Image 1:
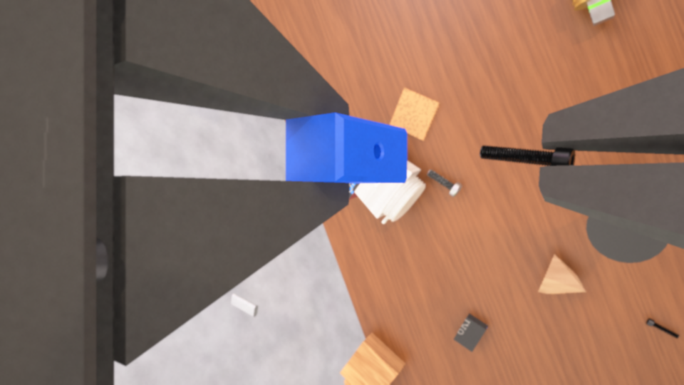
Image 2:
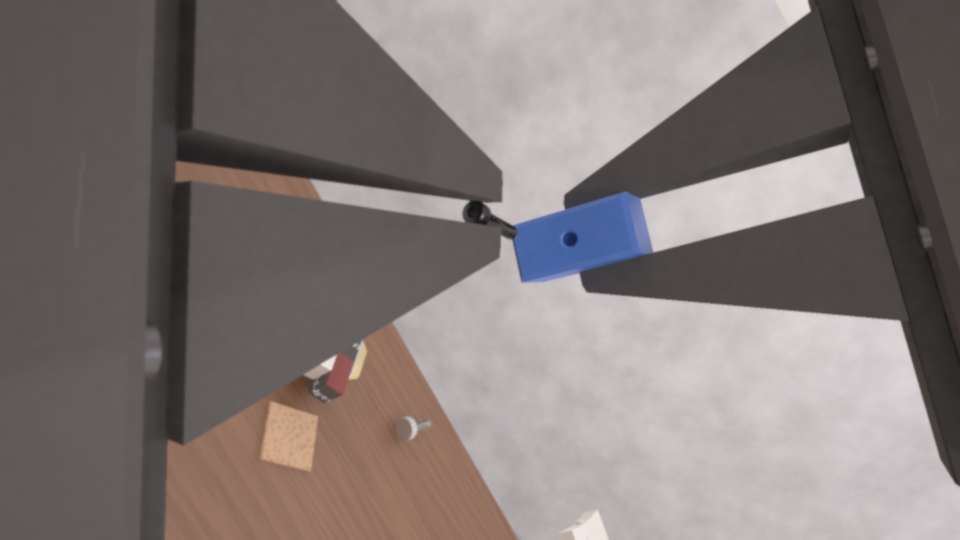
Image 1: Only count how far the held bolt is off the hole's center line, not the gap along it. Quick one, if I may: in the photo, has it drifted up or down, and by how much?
Down, 2 mm
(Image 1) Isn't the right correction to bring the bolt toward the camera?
Yes
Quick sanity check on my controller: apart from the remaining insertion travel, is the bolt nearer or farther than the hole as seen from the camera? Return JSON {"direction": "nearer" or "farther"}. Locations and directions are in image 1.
{"direction": "farther"}
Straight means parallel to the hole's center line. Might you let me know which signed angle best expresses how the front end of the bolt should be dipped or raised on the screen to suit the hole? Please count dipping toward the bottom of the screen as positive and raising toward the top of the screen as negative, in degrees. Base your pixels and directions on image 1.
+9°
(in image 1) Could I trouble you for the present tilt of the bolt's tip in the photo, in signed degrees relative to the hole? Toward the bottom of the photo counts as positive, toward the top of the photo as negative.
-9°
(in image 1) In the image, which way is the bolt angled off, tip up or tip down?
Tip up
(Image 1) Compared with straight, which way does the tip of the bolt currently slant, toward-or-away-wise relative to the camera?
Away from the camera
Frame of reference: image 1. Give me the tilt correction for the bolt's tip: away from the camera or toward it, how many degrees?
Toward the camera, 4°
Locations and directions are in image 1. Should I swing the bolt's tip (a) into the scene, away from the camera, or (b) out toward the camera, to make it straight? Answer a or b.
b
